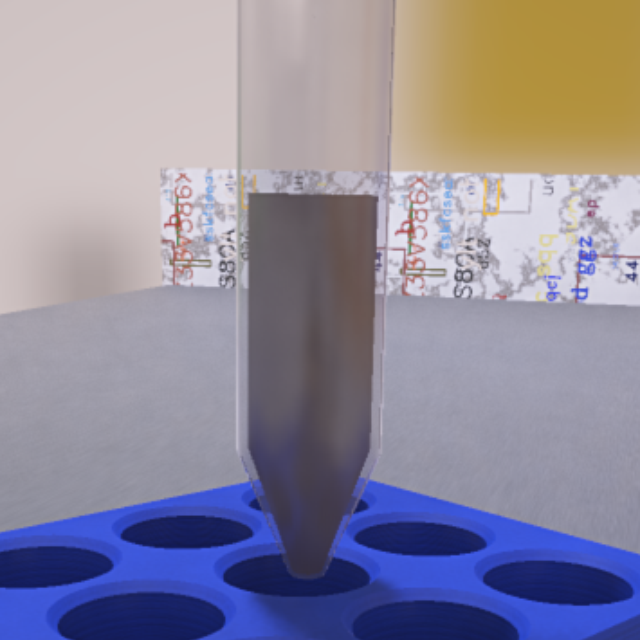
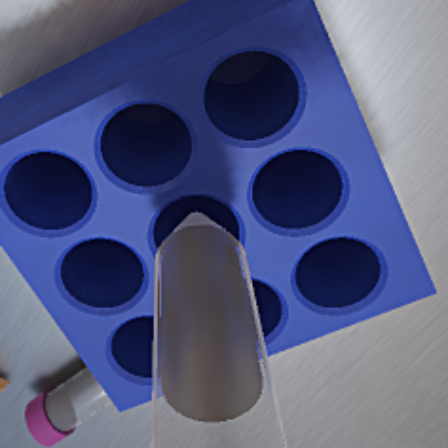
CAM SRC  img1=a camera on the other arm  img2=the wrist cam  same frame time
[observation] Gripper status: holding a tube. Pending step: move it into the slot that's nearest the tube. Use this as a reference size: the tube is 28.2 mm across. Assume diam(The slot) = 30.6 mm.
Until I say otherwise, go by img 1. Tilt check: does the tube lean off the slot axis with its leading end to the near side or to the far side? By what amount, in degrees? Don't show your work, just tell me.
0°
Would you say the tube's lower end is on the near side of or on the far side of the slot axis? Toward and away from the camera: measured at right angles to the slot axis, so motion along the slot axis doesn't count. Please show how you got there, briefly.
Img 1: leading end at (306, 573), slot at (296, 567)
Img 2: leading end at (196, 220), slot at (196, 236)
Let g be the gap along the axis, d the offset away from img 1's camera, and s the offset to the right in img 1
s ≈ 2.1 mm
In img 1 it looks -1.2 mm out along the axis: 0.94 g + 0.33 d = -1.2
In img 2 it looks -5.4 mm out along the axis: 0.54 g + 0.79 d - 0.3 s = -5.4
Solving: g = 1.1 mm, d = -6.8 mm
Final answer: Near side
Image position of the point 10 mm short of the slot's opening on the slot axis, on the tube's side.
(297, 521)
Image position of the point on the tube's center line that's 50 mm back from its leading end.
(311, 324)
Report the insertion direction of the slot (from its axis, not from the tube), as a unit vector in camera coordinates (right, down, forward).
[-0.02, 0.97, 0.25]
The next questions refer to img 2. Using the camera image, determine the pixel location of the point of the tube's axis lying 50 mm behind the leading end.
(205, 317)
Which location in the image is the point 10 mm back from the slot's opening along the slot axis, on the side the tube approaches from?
(198, 253)
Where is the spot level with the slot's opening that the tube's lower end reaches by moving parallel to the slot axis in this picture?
(196, 219)
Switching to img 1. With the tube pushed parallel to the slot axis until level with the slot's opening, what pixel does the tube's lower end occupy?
(306, 578)
